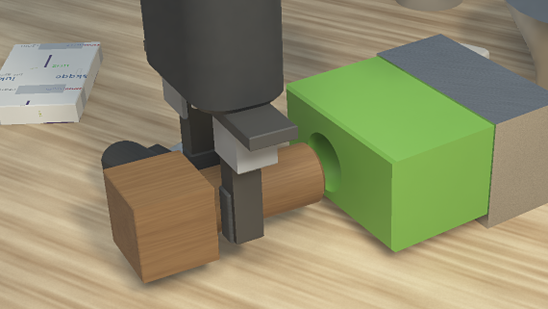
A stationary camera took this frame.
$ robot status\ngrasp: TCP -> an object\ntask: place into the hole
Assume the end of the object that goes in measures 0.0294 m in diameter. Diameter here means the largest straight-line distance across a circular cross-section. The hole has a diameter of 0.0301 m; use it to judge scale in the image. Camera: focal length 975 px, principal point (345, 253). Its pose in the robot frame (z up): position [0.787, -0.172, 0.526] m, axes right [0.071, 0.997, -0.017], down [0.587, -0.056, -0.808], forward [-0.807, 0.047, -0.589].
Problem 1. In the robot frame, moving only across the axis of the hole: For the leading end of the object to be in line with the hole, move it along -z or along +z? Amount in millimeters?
1.2 mm -z
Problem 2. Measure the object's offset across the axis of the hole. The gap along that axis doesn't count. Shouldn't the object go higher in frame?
Yes
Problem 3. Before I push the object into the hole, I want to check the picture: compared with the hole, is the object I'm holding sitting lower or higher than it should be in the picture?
lower
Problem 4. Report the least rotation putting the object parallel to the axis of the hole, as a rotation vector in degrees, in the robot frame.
[2, 1, 3]
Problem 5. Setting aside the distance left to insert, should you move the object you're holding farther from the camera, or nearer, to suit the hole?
Farther
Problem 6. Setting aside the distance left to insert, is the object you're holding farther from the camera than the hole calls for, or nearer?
Nearer
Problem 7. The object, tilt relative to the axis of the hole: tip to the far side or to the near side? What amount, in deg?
1.3° to the near side
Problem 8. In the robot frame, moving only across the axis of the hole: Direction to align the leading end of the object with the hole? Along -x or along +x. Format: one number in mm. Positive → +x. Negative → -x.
-4.7
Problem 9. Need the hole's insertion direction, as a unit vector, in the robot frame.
[-0.50, 0.87, 0.00]
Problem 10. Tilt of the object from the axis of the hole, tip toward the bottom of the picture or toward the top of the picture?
down
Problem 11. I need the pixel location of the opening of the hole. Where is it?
(324, 162)
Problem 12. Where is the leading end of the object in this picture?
(312, 171)
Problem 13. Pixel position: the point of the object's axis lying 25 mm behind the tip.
(265, 185)
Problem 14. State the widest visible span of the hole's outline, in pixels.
62
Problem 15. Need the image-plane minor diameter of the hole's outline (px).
28
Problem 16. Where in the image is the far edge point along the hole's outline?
(311, 167)
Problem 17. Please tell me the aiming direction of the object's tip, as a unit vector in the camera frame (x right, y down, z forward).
[0.86, -0.29, 0.43]
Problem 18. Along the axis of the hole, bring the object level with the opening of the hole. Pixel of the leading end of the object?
(330, 165)
